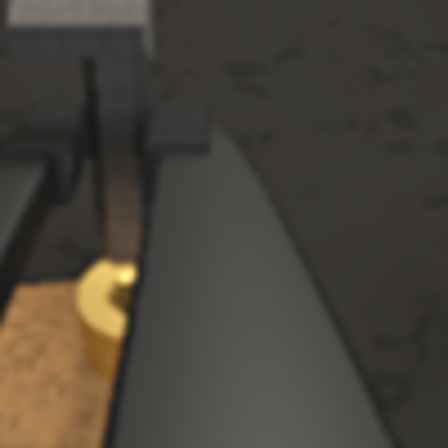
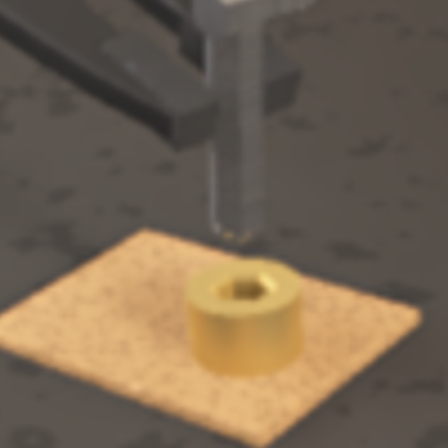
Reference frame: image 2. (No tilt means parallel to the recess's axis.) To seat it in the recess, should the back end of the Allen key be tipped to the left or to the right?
left
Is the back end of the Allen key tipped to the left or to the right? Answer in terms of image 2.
right
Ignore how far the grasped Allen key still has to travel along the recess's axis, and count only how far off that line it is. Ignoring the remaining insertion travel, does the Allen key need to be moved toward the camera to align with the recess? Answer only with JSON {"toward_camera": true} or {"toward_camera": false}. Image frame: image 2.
{"toward_camera": true}
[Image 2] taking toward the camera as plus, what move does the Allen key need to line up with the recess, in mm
+2 mm
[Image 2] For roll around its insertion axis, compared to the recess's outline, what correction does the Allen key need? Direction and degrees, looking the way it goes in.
Counterclockwise 11°
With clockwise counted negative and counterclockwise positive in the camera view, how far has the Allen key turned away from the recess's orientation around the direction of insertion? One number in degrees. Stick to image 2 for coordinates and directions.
-11°
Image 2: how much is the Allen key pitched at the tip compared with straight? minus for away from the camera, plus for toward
-2°
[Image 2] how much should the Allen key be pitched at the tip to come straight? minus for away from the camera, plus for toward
+2°
